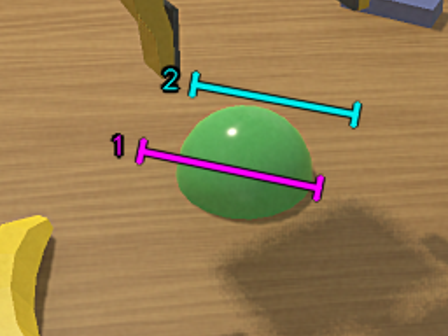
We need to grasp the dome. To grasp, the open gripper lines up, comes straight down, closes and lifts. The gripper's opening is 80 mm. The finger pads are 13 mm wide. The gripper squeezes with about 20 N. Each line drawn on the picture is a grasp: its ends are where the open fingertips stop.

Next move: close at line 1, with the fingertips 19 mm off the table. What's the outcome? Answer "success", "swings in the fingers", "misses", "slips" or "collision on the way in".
slips
